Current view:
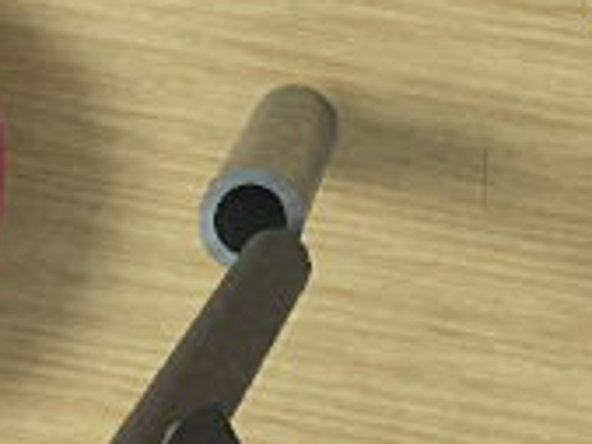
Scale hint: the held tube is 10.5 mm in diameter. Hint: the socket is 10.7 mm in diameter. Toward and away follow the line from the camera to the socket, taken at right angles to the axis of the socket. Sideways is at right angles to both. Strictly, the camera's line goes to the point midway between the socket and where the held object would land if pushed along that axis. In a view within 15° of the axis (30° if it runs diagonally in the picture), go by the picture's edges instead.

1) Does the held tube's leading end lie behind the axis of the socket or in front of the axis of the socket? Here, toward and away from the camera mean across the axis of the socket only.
behind
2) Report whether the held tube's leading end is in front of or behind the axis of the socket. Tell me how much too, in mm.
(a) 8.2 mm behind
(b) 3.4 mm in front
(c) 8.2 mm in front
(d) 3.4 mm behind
d
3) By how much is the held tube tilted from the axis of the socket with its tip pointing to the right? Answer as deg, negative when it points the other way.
6
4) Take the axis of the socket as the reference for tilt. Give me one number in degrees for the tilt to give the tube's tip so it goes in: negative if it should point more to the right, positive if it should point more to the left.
+6°
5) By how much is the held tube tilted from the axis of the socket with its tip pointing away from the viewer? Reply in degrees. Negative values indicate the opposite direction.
-3
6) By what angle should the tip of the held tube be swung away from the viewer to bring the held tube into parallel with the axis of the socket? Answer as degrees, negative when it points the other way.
3
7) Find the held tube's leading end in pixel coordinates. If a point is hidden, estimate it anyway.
[276, 265]
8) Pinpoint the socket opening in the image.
[250, 220]
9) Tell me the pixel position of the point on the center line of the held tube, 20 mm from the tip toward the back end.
[229, 340]
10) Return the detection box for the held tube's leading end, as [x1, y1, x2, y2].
[241, 228, 311, 301]
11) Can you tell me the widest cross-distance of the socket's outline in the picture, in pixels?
74
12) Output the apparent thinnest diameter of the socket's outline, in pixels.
72
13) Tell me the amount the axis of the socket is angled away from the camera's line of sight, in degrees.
26
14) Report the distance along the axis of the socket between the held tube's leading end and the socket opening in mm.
1.9 mm
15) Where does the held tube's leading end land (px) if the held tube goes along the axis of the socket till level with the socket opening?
[278, 258]
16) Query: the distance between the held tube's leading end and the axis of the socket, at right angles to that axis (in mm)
6.9
